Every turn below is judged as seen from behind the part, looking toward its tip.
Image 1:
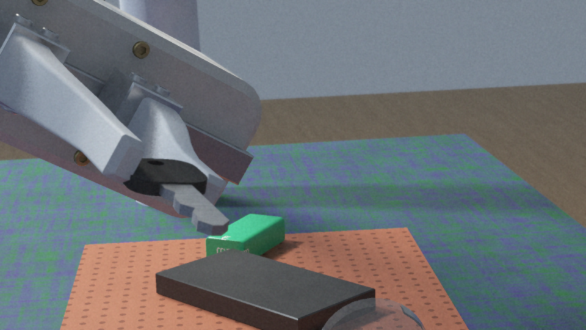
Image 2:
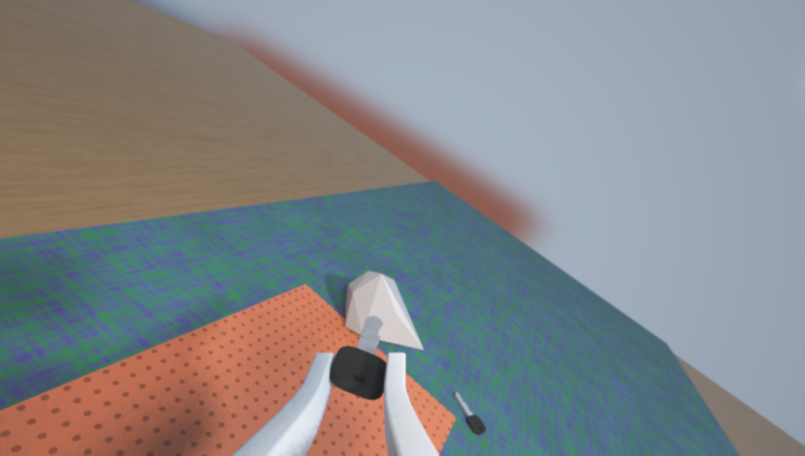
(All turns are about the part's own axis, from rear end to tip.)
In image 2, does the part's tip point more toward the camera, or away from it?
Away

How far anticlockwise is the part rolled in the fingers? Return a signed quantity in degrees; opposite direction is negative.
-22.7

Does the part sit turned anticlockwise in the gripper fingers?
No
